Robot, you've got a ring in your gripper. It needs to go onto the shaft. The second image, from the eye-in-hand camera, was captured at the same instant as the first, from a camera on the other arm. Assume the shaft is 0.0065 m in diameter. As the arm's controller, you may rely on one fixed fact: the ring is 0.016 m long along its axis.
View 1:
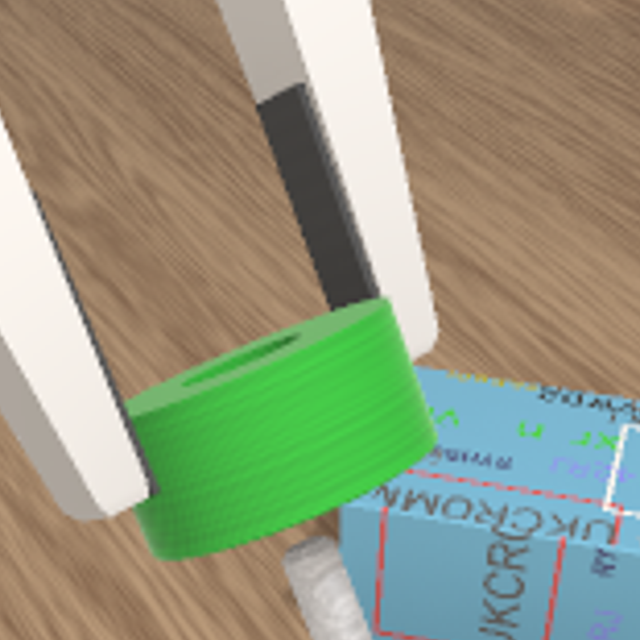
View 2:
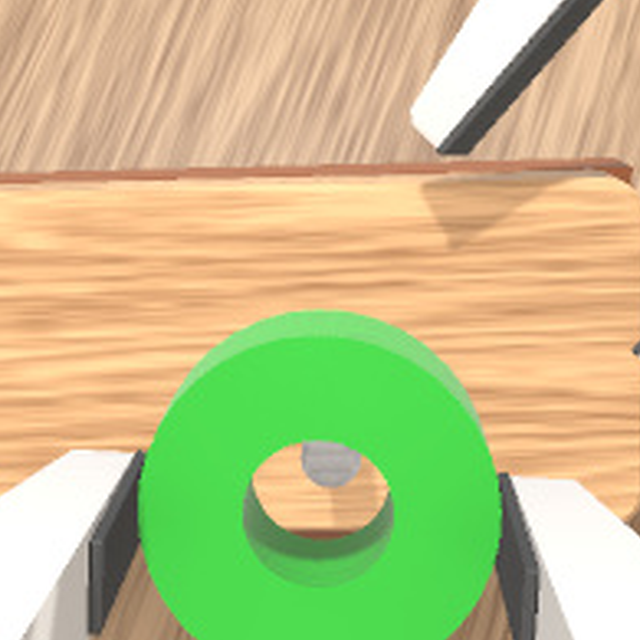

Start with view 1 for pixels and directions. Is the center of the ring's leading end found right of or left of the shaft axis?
Right
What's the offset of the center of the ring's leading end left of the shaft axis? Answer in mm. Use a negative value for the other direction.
-1
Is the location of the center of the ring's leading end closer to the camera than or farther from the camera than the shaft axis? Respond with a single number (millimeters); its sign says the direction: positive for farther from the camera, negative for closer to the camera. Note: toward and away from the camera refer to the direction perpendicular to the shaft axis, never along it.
0
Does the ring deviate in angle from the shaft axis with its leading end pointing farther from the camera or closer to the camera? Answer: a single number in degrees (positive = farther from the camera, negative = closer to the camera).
0
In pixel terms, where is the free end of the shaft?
(305, 543)
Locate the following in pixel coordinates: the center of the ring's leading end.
(293, 496)
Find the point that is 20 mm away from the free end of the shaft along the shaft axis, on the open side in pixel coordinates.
(239, 374)
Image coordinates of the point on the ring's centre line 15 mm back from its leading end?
(243, 368)
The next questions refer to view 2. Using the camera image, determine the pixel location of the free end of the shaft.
(330, 461)
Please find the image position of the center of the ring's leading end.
(321, 472)
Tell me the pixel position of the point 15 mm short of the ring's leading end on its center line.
(318, 512)
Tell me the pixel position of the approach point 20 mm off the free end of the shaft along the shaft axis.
(326, 511)
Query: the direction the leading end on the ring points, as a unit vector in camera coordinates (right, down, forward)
[0.09, -0.15, 0.98]
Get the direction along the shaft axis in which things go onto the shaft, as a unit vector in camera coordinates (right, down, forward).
[0.09, -0.15, 0.98]
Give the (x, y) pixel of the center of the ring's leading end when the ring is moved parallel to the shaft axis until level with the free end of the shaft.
(322, 460)
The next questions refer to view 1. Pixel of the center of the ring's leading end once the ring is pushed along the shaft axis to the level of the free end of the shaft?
(310, 540)
